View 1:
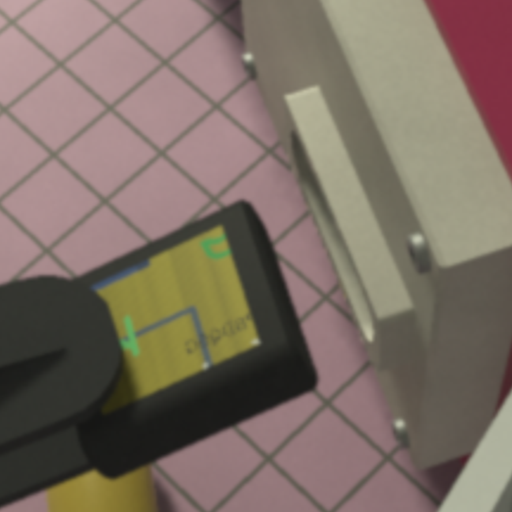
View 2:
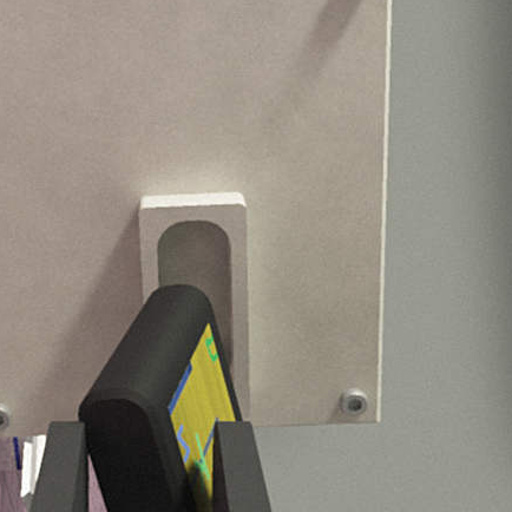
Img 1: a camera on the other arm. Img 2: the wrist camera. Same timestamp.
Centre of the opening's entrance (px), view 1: (330, 234)
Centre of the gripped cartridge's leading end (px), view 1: (283, 288)
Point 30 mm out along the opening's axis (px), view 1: (148, 293)
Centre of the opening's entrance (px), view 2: (196, 317)
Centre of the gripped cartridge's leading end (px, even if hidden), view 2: (199, 377)
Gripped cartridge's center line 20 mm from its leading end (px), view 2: (170, 442)
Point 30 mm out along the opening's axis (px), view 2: (205, 406)
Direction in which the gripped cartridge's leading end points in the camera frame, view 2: [0.27, -0.29, 0.92]
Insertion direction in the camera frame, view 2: [0.00, -0.29, 0.96]
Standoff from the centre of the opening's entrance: 10.1 mm
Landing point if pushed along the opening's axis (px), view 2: (196, 349)
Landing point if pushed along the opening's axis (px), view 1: (344, 268)
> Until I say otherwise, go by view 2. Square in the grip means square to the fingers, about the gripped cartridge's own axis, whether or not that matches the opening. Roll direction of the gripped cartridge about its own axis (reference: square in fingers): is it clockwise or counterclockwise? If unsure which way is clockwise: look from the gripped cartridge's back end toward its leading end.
Counterclockwise
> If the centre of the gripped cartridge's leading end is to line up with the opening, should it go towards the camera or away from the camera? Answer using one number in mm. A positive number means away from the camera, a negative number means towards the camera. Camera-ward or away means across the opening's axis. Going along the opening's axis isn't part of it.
-6.4
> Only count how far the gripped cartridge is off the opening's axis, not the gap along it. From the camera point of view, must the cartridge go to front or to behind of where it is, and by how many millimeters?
To front, 6.4 mm
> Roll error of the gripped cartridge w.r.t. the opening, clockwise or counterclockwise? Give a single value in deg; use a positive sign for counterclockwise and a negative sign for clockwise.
12.8
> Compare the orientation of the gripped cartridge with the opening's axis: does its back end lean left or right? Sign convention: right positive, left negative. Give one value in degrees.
-15.6
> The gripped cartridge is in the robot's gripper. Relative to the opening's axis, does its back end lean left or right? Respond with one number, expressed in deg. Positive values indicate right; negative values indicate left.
-15.6
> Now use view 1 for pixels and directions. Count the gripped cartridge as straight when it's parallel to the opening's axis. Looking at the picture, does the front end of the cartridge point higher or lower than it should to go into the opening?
higher
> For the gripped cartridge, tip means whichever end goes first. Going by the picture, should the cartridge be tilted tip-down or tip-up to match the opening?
tip-down
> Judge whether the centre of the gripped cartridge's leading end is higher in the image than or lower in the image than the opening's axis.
Lower
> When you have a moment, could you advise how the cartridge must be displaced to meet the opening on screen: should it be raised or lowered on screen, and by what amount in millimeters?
Raised, 5.8 mm
